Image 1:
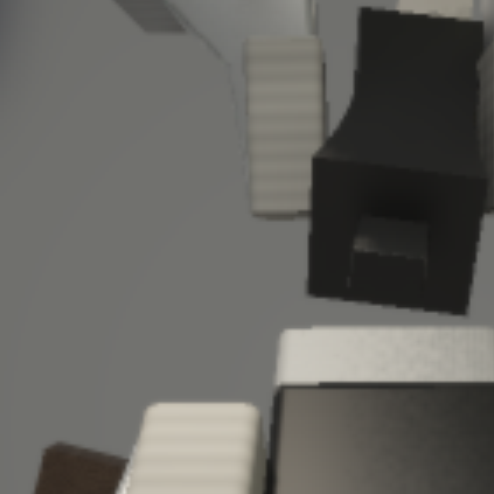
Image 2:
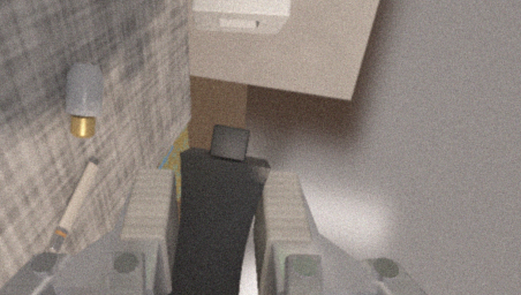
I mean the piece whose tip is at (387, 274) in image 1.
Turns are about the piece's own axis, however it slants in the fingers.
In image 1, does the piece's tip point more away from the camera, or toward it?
Toward
